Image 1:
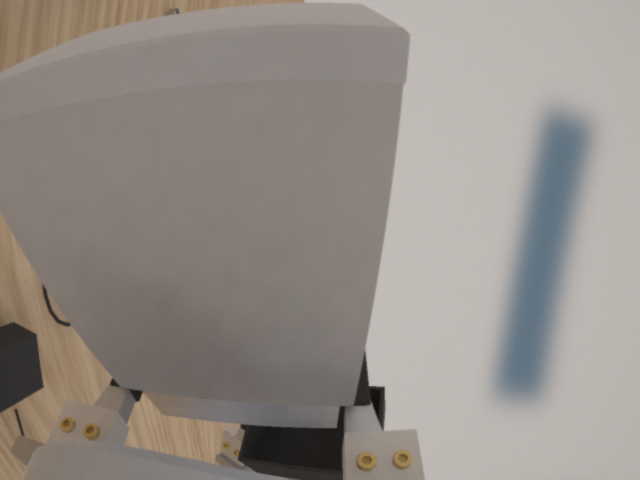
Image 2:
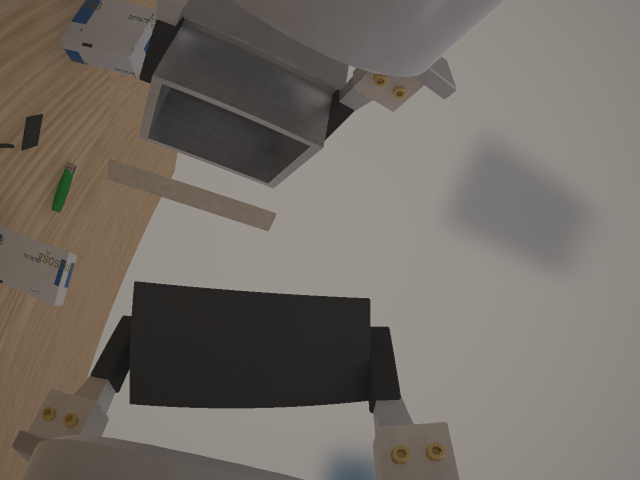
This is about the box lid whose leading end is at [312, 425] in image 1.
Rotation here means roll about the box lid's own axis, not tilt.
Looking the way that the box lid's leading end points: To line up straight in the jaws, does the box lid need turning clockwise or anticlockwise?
Anticlockwise
